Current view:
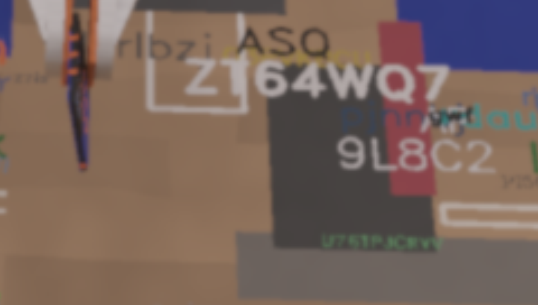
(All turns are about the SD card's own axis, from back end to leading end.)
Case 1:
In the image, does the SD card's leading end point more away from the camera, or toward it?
toward
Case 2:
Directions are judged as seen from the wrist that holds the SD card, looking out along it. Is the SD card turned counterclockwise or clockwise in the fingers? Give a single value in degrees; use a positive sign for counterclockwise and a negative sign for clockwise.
-9.8
